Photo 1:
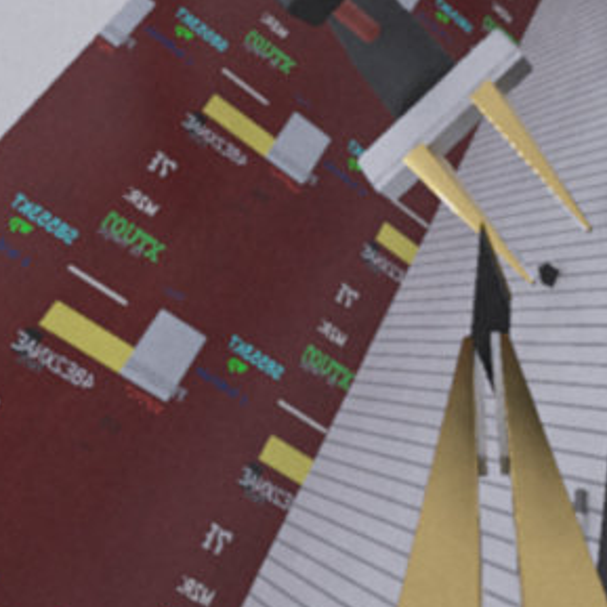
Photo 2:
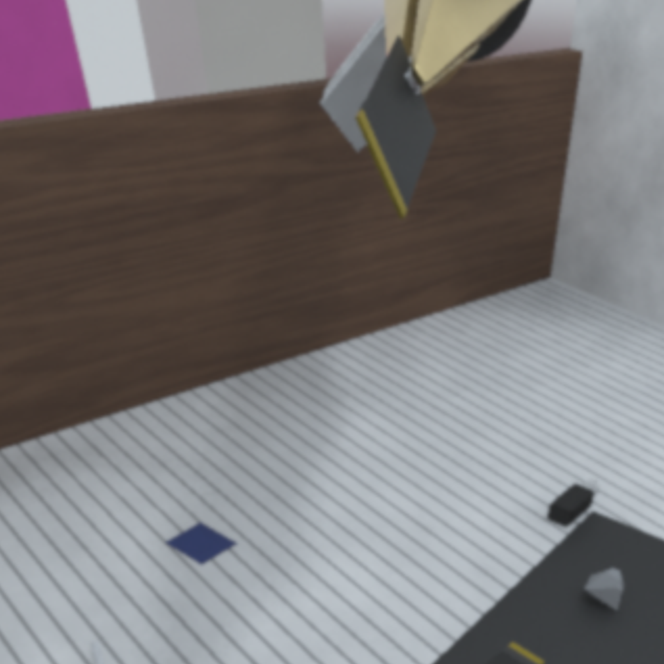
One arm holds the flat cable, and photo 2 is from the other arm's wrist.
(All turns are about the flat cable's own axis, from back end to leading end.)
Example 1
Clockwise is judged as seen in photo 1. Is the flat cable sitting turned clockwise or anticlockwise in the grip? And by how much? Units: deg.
Anticlockwise, 16.9 degrees
